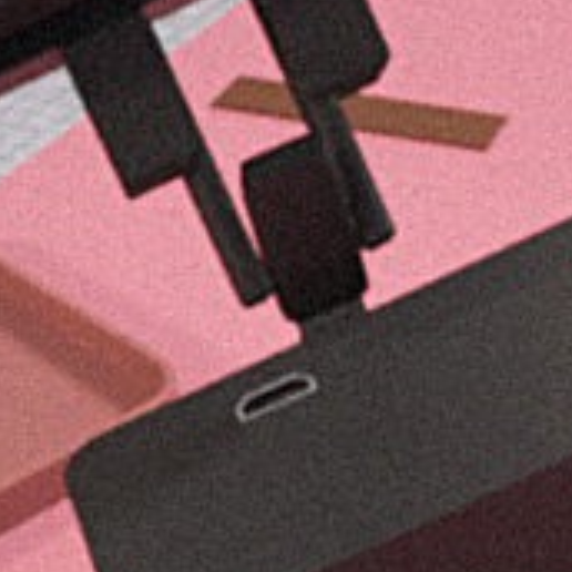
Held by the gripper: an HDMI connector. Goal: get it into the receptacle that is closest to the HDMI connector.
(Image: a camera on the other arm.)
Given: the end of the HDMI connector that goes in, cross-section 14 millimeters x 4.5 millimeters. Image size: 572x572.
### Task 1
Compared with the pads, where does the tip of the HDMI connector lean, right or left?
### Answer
left

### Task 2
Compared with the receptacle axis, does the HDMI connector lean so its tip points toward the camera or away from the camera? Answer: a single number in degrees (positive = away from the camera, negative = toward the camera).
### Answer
0

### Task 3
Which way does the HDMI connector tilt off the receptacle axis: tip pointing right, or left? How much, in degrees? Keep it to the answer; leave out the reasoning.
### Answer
left, 2°

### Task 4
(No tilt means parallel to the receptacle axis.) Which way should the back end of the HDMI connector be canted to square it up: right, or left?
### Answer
It should be canted left.

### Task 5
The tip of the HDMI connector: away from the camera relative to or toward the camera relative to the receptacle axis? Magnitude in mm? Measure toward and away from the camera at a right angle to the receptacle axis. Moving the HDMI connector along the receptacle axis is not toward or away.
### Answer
away, 4.5 mm

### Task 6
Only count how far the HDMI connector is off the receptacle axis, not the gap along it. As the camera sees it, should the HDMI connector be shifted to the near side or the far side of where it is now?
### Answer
the near side

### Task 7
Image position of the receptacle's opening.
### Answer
(274,395)

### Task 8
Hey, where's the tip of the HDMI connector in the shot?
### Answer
(334,333)

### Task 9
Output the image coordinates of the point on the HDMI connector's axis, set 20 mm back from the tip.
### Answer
(310,251)

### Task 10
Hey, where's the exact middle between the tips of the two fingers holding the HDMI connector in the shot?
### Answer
(320,275)

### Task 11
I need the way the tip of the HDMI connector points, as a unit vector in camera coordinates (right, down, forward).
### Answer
[0.29, 0.66, 0.69]

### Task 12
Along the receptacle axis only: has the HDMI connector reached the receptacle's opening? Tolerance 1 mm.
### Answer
no

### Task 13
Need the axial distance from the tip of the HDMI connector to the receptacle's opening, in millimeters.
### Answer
5.7 mm

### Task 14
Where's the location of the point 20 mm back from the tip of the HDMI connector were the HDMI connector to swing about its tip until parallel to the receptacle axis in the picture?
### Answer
(307,253)

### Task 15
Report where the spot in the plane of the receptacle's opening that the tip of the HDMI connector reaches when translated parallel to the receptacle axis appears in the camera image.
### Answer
(342,355)

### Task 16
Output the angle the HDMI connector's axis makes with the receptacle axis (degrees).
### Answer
2°
